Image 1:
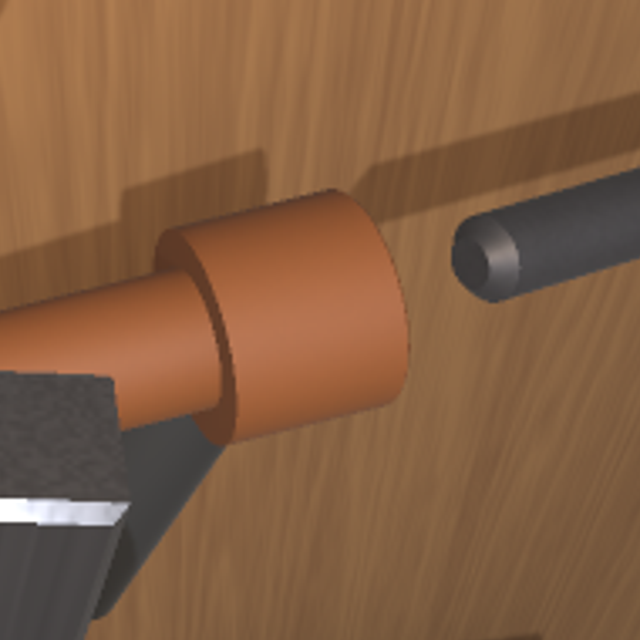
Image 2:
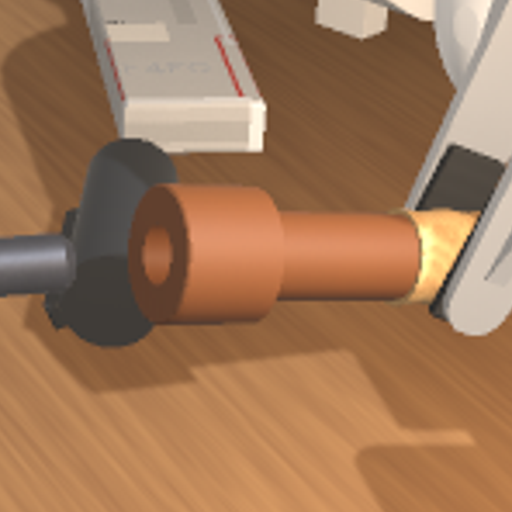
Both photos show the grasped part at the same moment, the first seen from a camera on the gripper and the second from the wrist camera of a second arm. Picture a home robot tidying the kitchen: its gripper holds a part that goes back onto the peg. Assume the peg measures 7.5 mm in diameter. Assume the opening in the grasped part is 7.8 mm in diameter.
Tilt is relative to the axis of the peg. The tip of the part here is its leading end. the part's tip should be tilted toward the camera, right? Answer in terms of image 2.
no
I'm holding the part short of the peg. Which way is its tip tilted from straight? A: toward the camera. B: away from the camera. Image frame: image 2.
A
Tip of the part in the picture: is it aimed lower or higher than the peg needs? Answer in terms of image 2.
higher
